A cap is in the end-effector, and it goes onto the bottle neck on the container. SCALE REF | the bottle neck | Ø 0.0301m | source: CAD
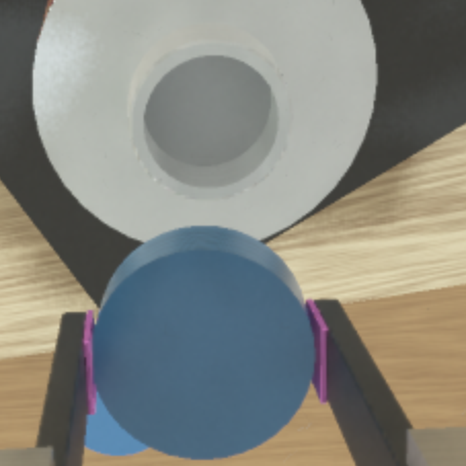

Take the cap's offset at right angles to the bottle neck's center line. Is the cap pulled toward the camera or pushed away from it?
pushed

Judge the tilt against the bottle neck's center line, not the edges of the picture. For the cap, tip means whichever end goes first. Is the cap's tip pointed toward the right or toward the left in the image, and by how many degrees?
Toward the right, 3°

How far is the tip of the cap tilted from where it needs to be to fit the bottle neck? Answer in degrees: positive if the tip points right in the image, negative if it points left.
+3°

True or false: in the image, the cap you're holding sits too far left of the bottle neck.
True

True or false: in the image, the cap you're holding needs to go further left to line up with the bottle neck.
False

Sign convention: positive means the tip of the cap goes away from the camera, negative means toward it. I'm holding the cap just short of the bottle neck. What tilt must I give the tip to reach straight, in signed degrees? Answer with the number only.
-9
